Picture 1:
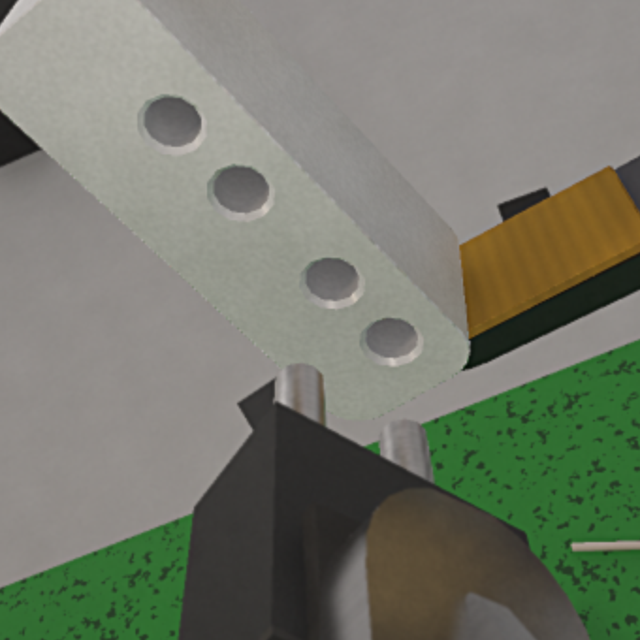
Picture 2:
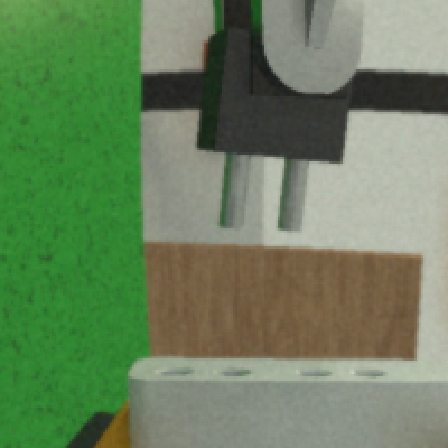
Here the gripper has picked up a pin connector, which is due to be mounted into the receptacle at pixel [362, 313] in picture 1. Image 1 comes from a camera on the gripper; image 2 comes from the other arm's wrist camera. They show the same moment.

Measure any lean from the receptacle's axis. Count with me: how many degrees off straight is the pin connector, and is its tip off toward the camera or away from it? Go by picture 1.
7 degrees, away from the camera.

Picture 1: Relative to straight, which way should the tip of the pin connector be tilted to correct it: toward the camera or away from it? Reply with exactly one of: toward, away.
toward
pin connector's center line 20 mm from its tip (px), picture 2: (271, 124)
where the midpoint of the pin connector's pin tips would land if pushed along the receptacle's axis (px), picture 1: (357, 228)

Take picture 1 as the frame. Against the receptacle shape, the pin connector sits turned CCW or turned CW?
CCW

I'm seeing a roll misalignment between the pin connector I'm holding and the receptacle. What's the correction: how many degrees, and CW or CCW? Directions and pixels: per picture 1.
17° CW
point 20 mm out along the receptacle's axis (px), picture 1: (359, 432)

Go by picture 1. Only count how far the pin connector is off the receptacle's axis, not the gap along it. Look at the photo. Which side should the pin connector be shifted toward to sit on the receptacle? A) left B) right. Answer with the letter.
B

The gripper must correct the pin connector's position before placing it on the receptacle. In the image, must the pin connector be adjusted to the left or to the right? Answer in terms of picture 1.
To the right
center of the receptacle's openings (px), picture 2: (203, 371)

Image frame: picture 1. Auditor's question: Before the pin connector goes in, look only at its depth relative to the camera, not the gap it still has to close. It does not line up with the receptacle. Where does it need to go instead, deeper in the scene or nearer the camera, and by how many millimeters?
Deeper in the scene, 13 mm
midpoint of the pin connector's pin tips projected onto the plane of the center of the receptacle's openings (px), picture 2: (255, 380)
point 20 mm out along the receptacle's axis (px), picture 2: (204, 275)

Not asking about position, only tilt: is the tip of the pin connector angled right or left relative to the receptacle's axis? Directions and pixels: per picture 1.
left

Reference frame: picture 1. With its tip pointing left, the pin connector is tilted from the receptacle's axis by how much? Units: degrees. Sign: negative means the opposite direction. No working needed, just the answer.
4
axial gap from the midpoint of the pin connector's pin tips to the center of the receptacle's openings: 30 mm
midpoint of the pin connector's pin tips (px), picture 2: (260, 228)
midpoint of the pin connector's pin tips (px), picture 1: (352, 411)

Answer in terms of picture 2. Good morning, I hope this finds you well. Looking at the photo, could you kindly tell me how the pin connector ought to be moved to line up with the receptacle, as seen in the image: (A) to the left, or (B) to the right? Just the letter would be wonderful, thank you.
A

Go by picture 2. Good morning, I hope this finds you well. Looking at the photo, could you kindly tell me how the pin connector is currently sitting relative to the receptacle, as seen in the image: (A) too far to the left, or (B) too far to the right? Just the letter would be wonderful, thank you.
B

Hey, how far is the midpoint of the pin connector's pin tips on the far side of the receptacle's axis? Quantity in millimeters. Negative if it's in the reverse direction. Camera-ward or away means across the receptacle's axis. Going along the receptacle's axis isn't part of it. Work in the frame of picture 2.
-8

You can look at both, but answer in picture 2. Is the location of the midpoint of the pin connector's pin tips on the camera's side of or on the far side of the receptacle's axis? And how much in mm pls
camera's side, 8 mm

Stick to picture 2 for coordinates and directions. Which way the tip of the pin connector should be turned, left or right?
It should be turned to the right.

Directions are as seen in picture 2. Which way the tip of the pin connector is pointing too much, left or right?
It points too much to the left.
